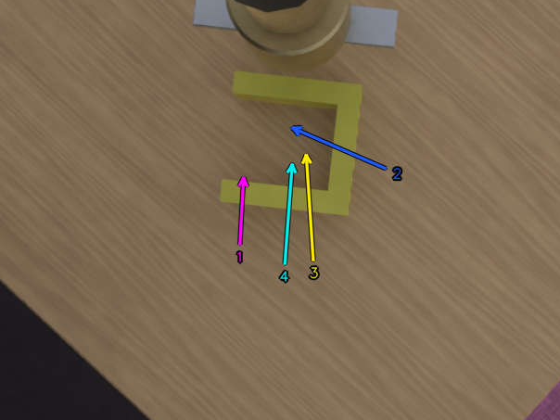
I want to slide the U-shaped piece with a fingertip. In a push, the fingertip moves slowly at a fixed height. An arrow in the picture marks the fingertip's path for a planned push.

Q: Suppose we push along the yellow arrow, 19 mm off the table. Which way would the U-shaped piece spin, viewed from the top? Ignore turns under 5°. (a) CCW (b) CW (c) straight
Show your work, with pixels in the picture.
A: The push goes from (313, 260) to (306, 155).
In the picture, it goes mostly up.
The center of mass is at (305, 146).
The push's line passes through the center of mass.
Pushing up, through the center of mass, slides it with almost no turn.
Answer: c
